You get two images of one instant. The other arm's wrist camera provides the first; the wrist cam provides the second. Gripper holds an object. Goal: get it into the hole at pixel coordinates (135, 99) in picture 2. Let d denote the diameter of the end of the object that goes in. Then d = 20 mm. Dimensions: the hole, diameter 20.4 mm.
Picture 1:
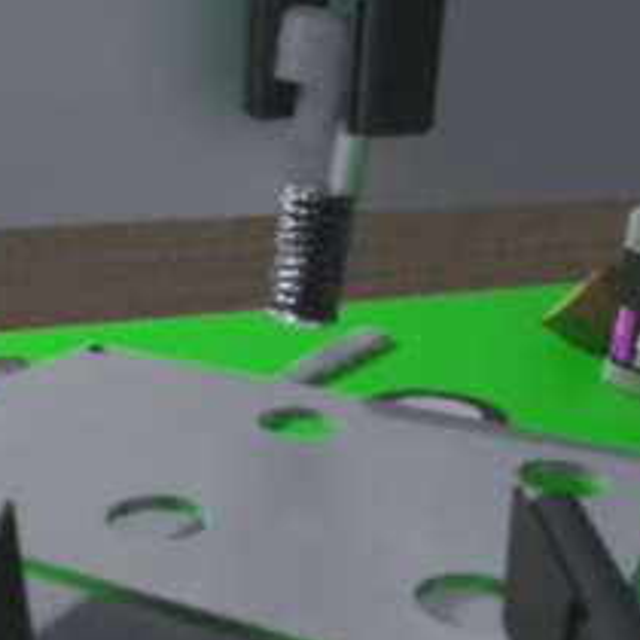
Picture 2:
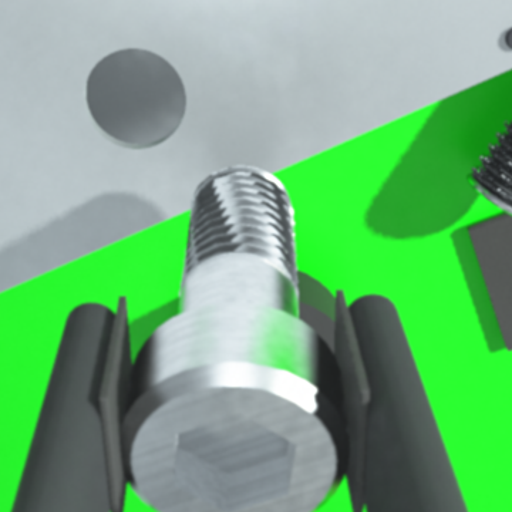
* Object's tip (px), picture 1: (301, 317)
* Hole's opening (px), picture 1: (300, 421)
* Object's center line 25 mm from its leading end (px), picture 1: (317, 217)
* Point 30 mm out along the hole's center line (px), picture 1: (307, 297)
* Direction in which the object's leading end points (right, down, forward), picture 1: [-0.15, 0.91, 0.38]
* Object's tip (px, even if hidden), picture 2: (241, 210)
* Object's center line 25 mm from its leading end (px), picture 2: (239, 280)
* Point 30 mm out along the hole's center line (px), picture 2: (122, 147)
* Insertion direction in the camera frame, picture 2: [-0.02, -0.47, 0.88]
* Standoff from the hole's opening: 18.2 mm
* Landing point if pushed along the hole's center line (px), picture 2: (239, 177)
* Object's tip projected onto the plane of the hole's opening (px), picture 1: (297, 386)
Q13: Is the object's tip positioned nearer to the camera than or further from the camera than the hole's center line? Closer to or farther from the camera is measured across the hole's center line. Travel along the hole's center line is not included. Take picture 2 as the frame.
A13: Further
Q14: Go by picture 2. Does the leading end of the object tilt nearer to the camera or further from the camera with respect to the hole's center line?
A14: Nearer
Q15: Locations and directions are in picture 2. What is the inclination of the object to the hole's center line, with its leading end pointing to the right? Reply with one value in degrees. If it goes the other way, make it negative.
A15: +1.5
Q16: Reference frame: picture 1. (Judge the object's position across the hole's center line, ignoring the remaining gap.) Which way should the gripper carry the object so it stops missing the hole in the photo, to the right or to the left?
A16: It should carry it to the right.
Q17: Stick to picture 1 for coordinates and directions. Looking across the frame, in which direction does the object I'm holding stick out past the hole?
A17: To the left.
